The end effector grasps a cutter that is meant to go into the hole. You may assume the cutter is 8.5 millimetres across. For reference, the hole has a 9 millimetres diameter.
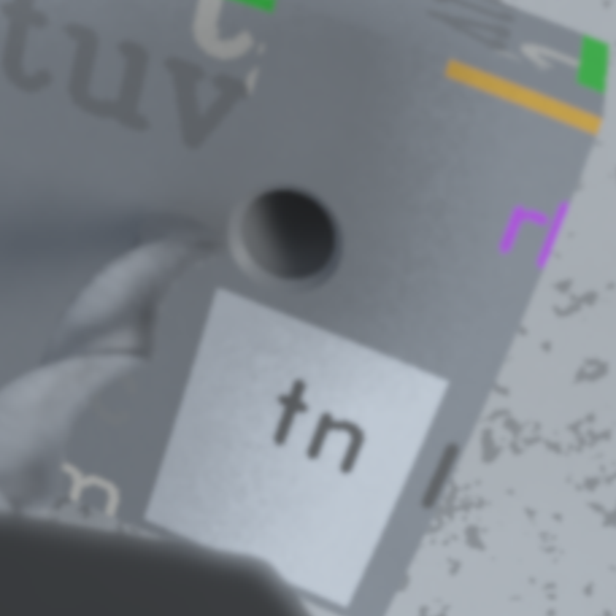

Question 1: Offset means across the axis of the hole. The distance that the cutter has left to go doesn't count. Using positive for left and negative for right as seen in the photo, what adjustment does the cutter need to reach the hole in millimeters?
-9.0 mm

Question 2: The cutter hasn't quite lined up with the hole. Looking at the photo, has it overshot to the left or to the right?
It has overshot to the left.

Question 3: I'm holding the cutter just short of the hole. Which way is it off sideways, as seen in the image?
Left.
